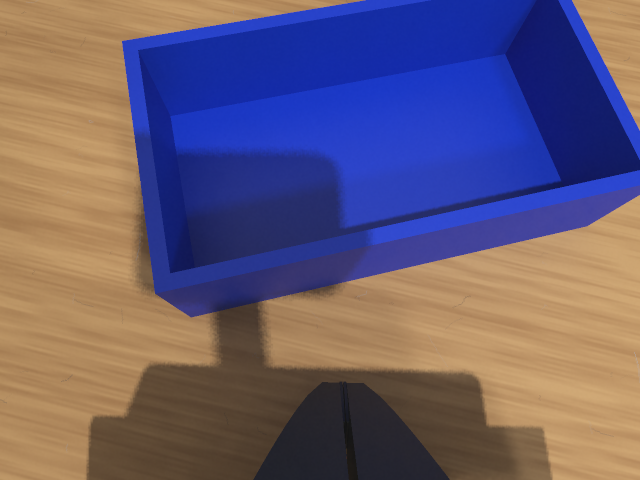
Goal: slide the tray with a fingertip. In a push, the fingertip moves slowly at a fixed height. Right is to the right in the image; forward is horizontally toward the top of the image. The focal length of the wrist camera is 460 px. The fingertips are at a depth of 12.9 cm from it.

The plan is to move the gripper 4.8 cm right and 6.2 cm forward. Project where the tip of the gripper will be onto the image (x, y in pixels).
(486, 192)

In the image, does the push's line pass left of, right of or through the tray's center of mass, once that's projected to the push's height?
Right of it

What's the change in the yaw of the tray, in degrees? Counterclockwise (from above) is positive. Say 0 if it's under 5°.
16

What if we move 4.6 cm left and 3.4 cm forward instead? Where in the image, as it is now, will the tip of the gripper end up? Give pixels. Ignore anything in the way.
(185, 273)

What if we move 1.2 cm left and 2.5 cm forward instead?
(298, 305)
